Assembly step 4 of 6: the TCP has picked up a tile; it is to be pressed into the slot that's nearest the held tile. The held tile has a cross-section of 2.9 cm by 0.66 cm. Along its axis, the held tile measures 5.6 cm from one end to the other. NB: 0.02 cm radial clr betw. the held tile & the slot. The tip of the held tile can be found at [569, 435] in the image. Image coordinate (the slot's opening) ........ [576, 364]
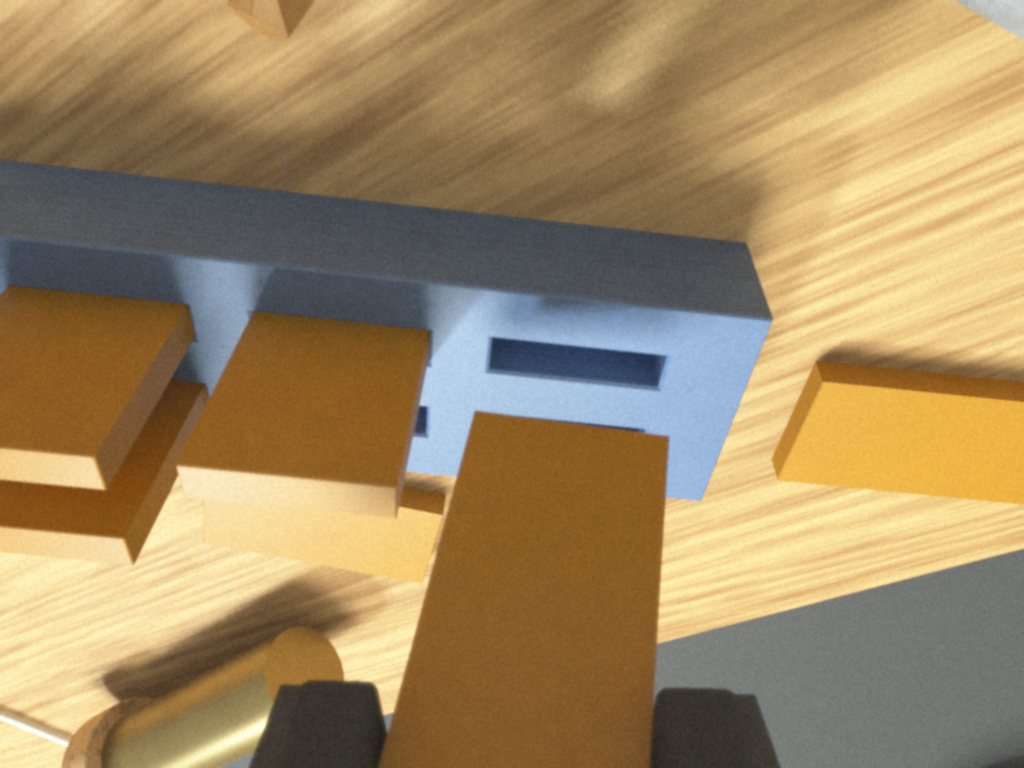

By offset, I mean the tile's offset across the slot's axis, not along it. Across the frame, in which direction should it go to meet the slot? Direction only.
right
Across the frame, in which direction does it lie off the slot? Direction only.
left
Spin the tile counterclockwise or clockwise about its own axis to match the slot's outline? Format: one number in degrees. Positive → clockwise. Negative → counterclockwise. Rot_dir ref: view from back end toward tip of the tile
5.4
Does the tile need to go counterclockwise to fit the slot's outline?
No
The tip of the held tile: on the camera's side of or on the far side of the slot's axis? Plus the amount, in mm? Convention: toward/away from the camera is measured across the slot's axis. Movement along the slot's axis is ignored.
Camera's side, 0.5 mm
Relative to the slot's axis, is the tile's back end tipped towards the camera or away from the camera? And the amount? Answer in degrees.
Away, 8.1°
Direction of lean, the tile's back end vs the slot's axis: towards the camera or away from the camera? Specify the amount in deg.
Away, 8.1°
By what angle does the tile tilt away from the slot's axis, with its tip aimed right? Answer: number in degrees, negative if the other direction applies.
8.1
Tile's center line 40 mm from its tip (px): [525, 703]
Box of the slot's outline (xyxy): [488, 338, 667, 388]
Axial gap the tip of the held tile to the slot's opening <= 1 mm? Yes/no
No
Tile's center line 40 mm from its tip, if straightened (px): [573, 686]
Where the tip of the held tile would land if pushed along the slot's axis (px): [568, 362]
